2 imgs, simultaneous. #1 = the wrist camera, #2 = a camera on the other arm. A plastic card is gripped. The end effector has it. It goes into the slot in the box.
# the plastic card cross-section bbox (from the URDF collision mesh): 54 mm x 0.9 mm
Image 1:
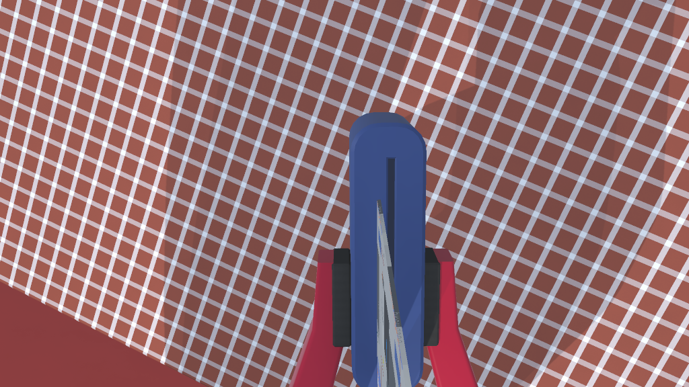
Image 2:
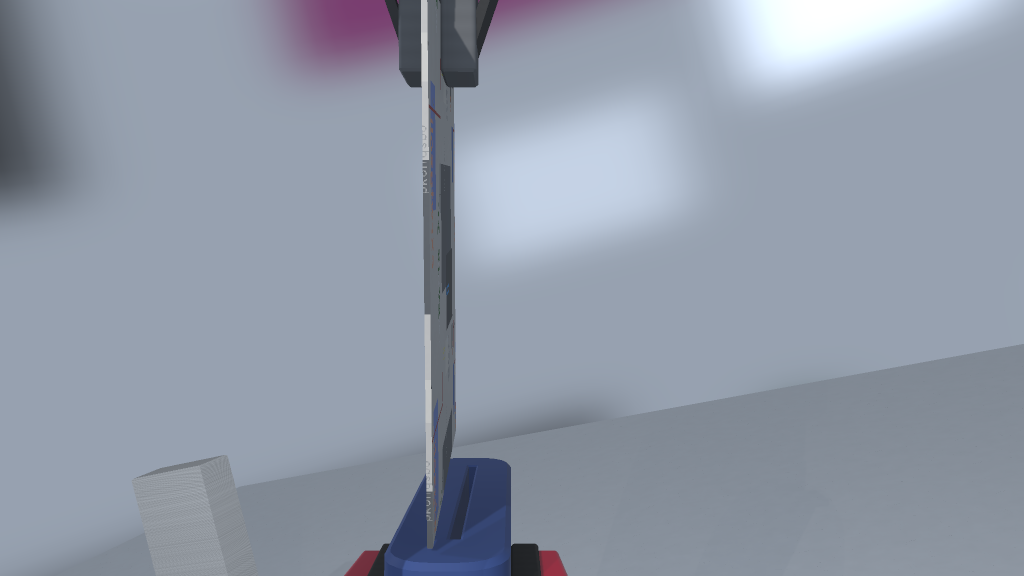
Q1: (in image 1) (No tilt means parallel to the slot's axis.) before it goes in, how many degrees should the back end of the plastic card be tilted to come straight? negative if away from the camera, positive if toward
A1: +9°
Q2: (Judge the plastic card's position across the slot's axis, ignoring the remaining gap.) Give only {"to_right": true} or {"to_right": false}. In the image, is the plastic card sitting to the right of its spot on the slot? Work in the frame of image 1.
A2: {"to_right": false}
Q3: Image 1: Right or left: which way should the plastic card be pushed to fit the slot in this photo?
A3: It should be pushed to the right.
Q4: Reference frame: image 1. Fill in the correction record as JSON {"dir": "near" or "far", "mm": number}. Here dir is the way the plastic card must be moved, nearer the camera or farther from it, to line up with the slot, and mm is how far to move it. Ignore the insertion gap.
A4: {"dir": "near", "mm": 7}
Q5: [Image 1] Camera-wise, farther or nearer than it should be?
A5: Farther
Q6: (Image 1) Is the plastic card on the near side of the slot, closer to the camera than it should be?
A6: No
